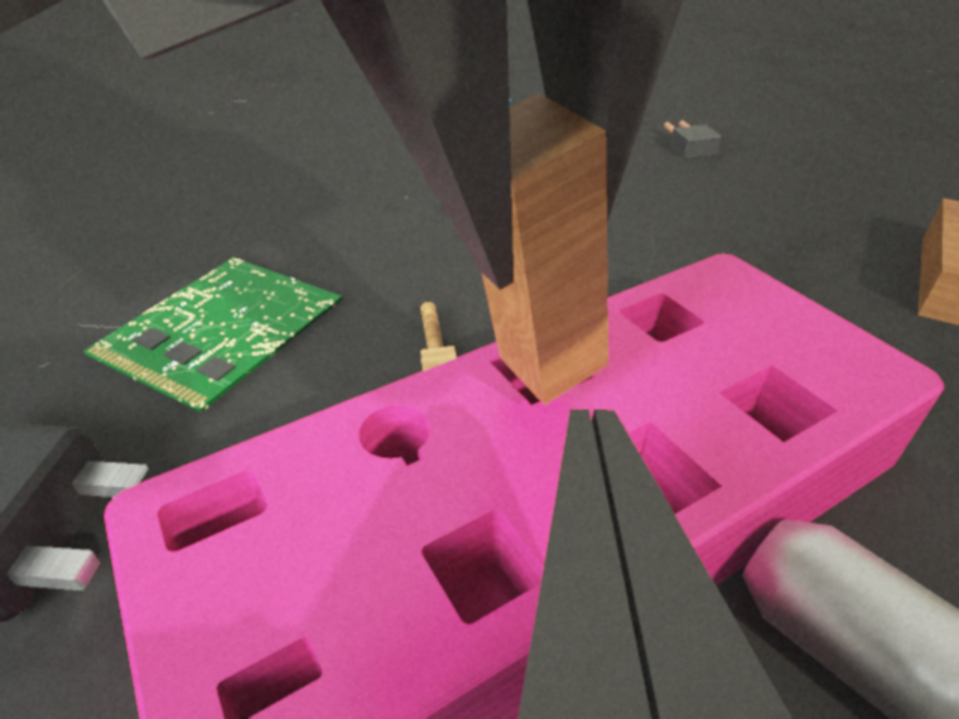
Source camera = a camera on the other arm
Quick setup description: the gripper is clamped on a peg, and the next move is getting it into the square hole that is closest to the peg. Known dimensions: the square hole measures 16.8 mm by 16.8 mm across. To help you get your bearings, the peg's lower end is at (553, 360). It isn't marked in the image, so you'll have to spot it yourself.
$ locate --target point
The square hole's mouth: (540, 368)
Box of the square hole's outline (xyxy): [490, 336, 592, 404]
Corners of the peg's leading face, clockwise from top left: (500, 357), (560, 320), (608, 364), (544, 405)
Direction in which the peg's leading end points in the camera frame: [0.16, 0.63, 0.76]
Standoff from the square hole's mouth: 8.5 mm
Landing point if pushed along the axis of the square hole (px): (550, 389)
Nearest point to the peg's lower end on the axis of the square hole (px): (542, 339)
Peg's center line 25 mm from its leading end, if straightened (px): (561, 260)
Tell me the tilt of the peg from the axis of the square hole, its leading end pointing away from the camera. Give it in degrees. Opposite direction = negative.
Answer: 10
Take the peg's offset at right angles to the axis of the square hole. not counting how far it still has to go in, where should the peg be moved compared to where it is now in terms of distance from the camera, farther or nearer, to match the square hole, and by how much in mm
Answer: farther, 6.8 mm
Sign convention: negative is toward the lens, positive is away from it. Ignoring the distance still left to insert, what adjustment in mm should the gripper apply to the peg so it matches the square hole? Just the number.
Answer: 6.8
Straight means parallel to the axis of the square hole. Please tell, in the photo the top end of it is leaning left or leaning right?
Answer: left
